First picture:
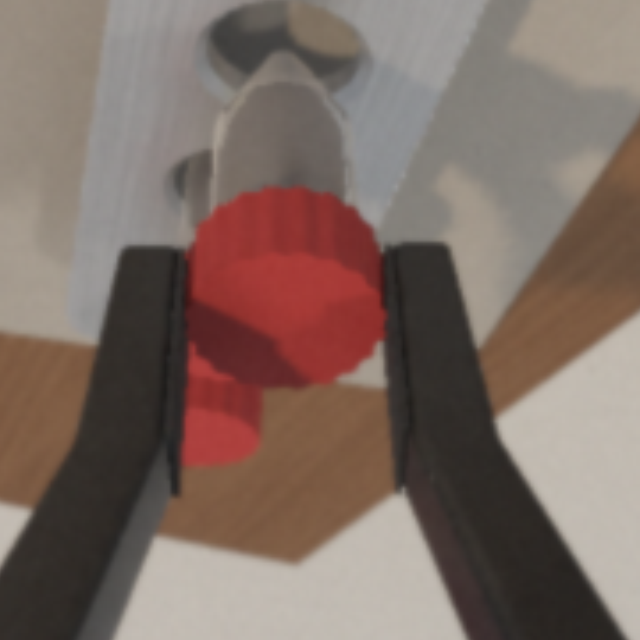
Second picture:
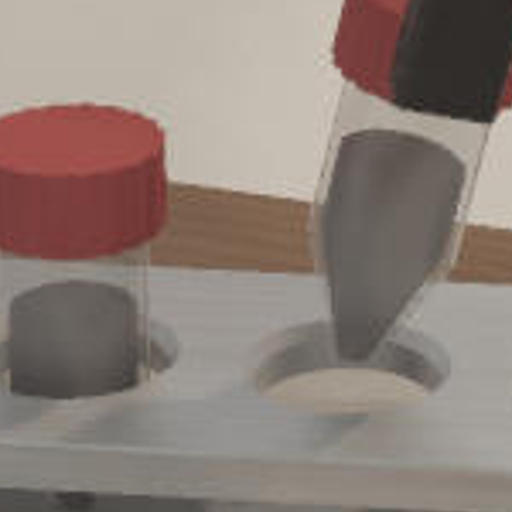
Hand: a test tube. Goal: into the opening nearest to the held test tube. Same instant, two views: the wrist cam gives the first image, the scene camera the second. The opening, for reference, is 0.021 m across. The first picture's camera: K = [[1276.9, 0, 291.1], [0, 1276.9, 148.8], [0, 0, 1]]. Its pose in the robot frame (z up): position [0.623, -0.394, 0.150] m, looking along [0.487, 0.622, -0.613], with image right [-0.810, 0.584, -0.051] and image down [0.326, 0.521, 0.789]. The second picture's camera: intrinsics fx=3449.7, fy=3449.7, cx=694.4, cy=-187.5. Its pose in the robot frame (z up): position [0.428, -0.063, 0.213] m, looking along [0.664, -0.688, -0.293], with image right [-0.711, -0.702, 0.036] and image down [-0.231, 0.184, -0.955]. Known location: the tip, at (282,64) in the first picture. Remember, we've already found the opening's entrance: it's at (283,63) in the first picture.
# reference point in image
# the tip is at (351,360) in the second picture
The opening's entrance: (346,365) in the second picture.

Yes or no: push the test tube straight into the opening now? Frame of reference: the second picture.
No. Swing the test tube's rear end 13 degrees to the left and 3 degrees away from the viewer, pivoting on its tip. Then slide it straight in.

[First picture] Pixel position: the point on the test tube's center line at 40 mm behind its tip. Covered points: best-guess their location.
(285,279)

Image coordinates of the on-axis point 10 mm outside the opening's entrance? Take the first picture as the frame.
(278,121)

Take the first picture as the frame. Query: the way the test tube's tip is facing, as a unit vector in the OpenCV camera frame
[-0.01, -0.64, 0.77]

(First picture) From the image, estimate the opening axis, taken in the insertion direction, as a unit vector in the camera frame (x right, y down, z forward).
[0.05, -0.79, 0.61]

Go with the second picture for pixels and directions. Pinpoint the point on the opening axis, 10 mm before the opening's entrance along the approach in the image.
(347,285)

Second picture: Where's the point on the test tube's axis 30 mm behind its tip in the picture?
(411,126)

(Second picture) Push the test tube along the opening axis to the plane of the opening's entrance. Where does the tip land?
(351,365)

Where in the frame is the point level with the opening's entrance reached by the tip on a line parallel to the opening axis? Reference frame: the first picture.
(283,60)
